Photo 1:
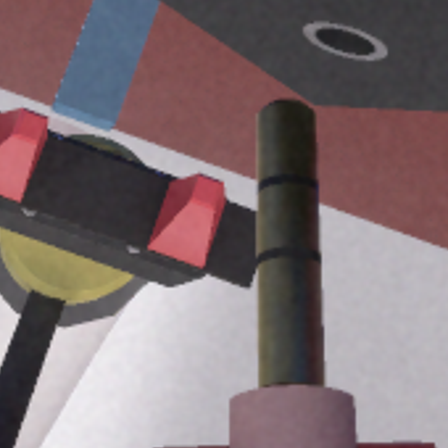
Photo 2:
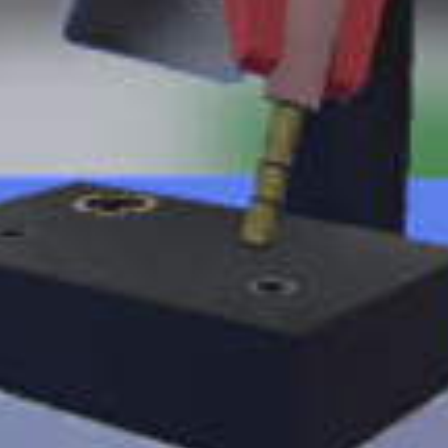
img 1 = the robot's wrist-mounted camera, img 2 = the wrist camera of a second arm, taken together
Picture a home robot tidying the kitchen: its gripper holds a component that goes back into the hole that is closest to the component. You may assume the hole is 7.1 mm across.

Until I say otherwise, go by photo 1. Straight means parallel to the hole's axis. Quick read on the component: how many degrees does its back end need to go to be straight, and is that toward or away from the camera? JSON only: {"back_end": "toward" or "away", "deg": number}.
{"back_end": "away", "deg": 12}
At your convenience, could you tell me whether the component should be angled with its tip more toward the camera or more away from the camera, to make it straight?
Toward
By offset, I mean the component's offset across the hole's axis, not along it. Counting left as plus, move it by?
-4.1 mm
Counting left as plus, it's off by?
4.1 mm
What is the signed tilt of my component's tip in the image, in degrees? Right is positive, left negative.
-16°
